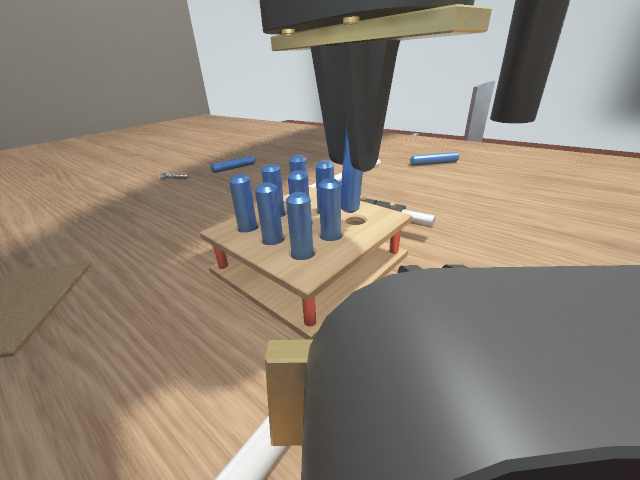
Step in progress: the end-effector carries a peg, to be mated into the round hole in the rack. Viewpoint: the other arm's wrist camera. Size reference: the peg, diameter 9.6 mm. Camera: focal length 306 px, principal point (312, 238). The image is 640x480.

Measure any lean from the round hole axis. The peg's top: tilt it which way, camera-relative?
Toward the camera.
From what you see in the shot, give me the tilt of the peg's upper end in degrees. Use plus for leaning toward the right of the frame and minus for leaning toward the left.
4°
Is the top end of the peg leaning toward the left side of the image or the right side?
Right side
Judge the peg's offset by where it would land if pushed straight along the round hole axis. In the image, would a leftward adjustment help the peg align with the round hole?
No
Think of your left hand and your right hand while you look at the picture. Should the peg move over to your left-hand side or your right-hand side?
It should move over to the right-hand side.
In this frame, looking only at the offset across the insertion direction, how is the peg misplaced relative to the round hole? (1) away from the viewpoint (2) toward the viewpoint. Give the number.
2
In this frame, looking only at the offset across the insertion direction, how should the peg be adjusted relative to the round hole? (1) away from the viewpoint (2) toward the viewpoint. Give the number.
1
